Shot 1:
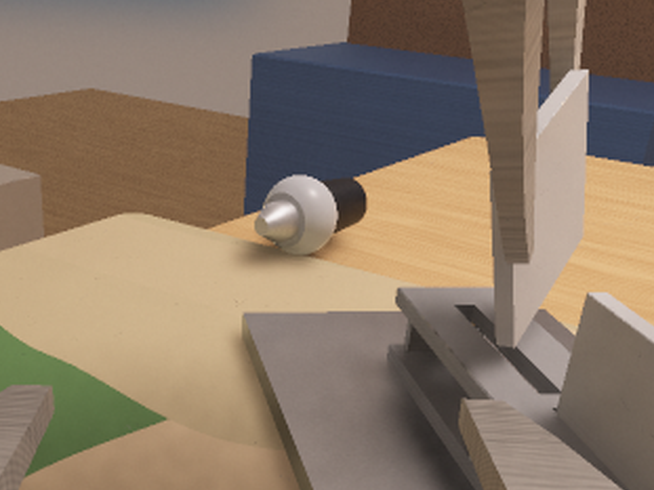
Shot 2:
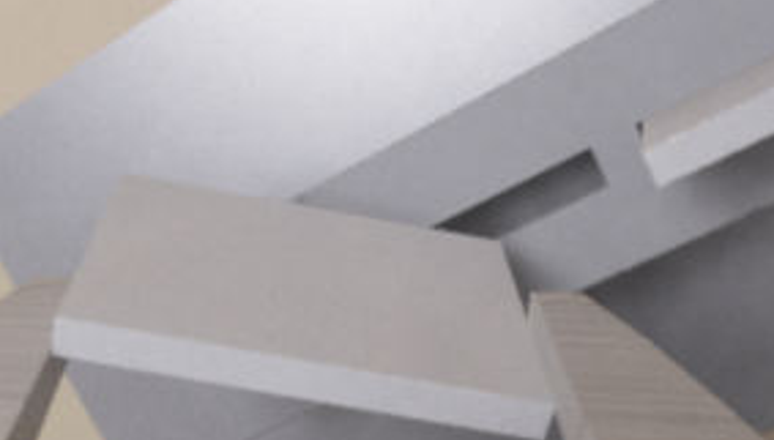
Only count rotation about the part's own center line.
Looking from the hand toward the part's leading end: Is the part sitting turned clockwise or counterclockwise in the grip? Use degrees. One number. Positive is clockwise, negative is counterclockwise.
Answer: +9
